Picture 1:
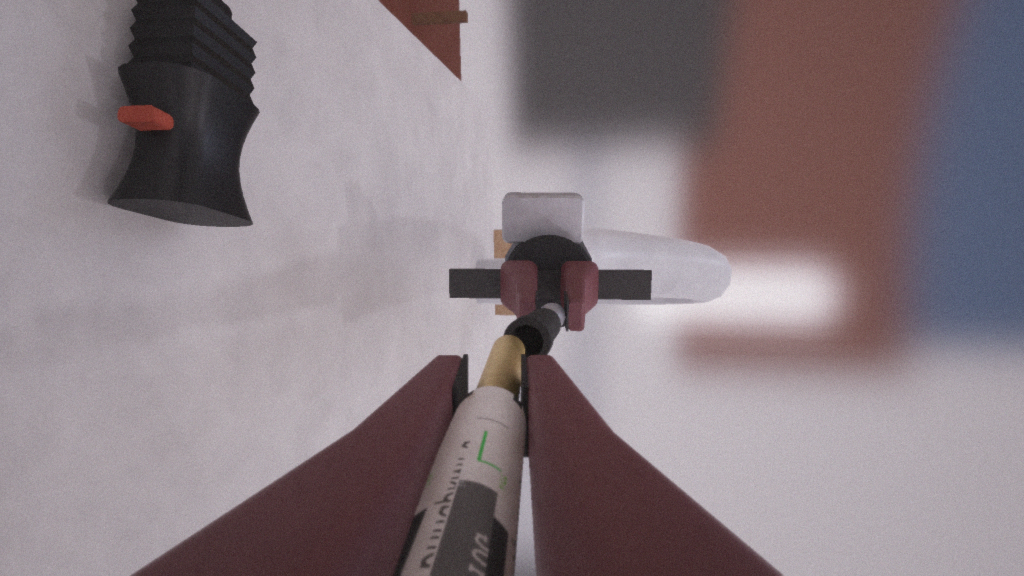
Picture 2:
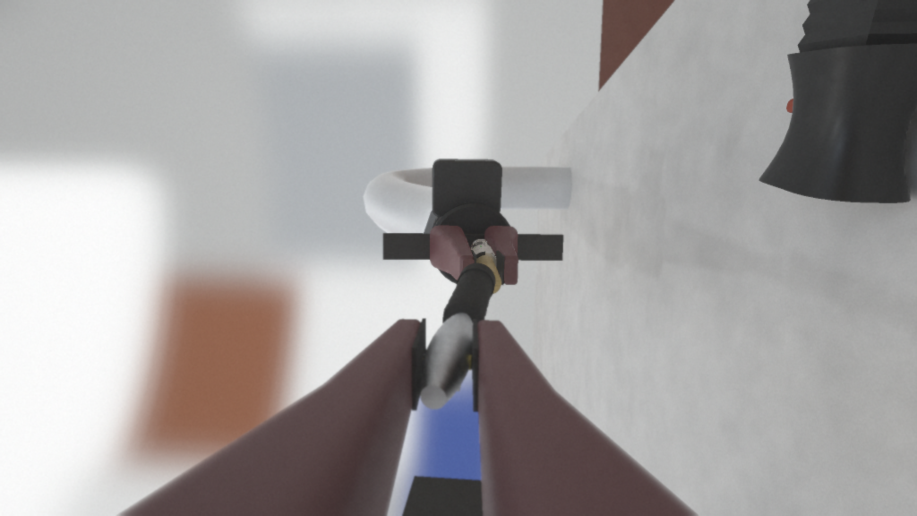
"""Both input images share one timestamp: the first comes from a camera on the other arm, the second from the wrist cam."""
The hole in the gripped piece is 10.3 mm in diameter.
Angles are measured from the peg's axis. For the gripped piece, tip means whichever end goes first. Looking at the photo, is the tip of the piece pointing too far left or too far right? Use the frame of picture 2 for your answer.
It's pointing too far right.
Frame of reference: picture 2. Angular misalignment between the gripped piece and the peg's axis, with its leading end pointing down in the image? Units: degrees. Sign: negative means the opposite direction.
-5
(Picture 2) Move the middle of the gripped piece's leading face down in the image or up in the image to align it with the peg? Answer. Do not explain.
Down
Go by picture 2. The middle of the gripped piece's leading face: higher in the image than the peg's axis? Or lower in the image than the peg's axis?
Higher
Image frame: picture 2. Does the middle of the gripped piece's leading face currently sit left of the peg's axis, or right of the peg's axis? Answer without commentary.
Left
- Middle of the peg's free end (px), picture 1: x=508, y=351
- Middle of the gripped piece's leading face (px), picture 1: x=526, y=341
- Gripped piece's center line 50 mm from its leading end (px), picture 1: x=545, y=322
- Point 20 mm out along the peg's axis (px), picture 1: x=512, y=335
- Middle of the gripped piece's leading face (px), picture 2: x=477, y=280
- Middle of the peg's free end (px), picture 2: x=489, y=283
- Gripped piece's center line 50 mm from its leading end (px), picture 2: x=460, y=325
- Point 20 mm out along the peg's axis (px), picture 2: x=492, y=293
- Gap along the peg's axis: 4 mm
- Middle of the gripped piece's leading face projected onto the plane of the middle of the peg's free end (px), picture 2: x=477, y=278
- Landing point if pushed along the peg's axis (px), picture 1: x=526, y=345
